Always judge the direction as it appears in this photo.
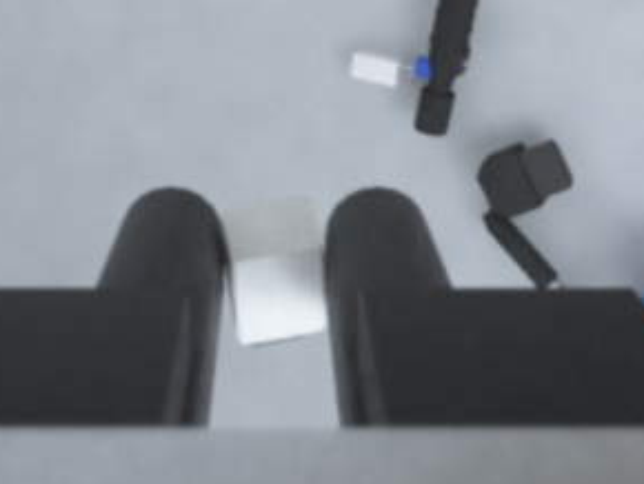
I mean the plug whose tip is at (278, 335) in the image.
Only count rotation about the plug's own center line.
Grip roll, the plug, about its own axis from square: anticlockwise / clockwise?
anticlockwise
